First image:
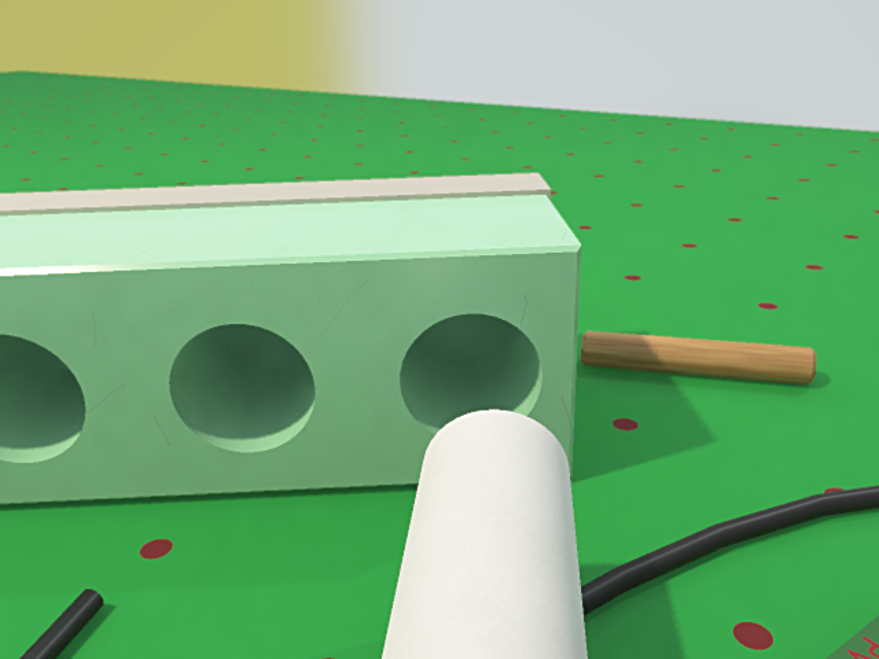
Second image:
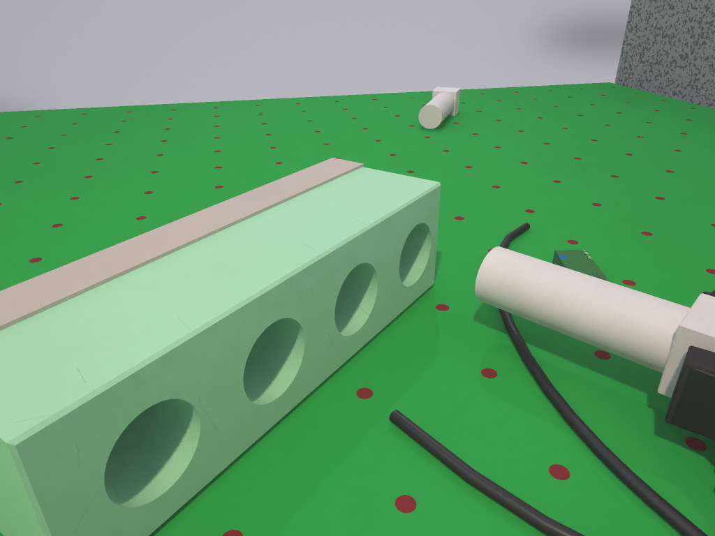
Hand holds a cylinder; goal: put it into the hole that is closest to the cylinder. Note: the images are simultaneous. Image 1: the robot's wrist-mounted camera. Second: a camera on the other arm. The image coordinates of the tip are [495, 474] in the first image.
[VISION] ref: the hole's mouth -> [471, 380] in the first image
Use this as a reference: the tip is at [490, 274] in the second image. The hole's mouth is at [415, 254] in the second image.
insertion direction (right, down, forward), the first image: [-0.04, -0.39, 0.92]
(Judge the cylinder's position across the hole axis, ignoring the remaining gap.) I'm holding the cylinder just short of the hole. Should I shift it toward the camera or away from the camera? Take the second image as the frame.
I should shift it toward the camera.
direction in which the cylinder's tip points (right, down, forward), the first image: [0.10, -0.40, 0.91]
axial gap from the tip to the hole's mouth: 35.2 mm
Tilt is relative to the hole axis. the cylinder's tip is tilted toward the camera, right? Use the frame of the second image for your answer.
no
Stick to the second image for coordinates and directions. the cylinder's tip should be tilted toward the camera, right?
yes
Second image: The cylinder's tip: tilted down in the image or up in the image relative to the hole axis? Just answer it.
up
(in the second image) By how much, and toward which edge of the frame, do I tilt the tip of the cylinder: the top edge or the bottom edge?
4° toward the bottom edge
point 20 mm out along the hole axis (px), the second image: [456, 266]
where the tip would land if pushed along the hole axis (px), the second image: [417, 253]
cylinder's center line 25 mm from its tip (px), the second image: [546, 294]
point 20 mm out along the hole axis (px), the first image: [479, 428]
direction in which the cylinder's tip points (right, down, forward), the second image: [-0.74, -0.31, 0.59]
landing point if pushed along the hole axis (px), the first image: [477, 379]
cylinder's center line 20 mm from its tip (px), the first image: [491, 552]
